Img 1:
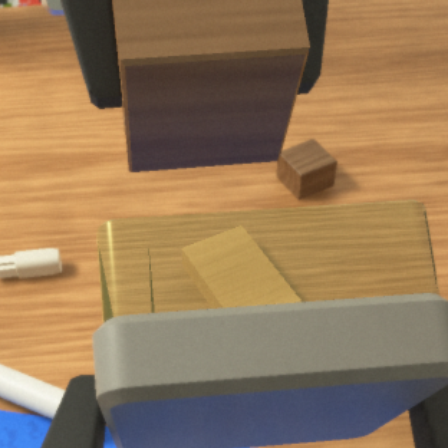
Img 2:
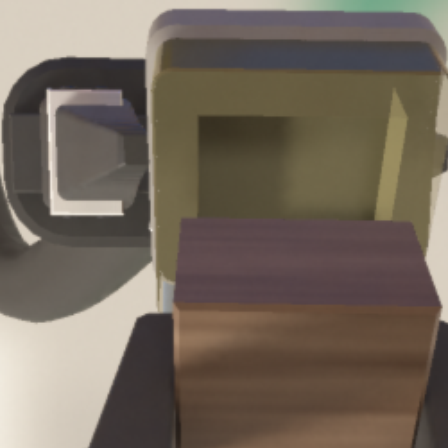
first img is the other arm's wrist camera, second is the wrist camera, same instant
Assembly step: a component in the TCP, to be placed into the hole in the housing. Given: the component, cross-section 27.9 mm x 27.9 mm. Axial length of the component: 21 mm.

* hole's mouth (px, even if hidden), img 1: (246, 276)
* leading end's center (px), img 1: (210, 119)
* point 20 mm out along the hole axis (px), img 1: (233, 161)
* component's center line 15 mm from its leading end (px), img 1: (199, 41)
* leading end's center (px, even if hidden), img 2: (288, 313)
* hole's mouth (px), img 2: (295, 210)
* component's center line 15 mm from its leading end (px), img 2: (295, 382)
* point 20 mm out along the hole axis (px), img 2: (306, 280)
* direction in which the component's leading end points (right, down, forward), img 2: [0.01, -0.60, 0.80]
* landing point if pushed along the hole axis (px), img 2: (275, 212)
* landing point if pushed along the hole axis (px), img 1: (227, 276)

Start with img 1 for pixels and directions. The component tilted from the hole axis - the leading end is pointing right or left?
right

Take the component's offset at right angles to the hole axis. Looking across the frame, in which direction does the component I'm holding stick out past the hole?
To the left.

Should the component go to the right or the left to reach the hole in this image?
The right

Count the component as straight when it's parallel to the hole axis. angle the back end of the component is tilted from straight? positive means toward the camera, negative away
-2°

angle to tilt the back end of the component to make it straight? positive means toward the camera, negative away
+2°

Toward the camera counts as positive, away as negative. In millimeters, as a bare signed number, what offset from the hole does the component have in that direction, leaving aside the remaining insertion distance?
1

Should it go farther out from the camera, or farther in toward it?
Farther out from the camera, 1 mm.
